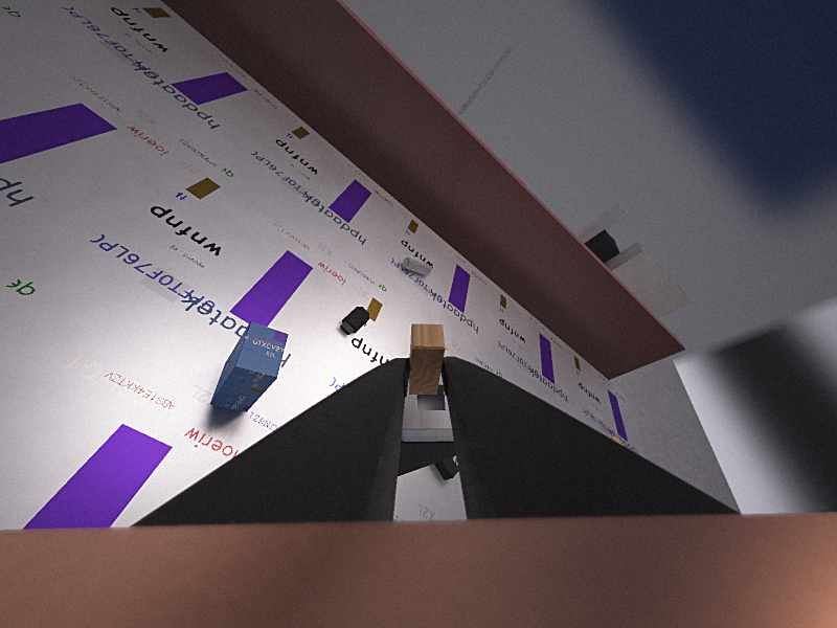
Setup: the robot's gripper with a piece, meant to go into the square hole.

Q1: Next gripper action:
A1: Tilt the piece's tail end 5° nearer to the camera, pivoting on its tip. Move the piece 5.2 mm to the right and 3.9 mm further from the camera. Then slide it straight in.

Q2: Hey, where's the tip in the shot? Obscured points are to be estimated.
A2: (422, 383)

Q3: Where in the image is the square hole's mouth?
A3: (430, 397)

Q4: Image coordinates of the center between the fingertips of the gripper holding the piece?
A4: (424, 363)

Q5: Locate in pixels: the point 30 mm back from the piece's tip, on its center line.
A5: (426, 345)

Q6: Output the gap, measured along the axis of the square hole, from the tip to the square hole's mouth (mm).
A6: 23.2 mm

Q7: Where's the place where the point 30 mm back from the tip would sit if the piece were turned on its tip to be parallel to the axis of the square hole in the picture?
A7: (424, 350)

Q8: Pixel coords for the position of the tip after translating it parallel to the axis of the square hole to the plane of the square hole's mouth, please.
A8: (420, 402)

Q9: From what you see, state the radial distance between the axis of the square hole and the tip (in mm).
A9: 6.5 mm
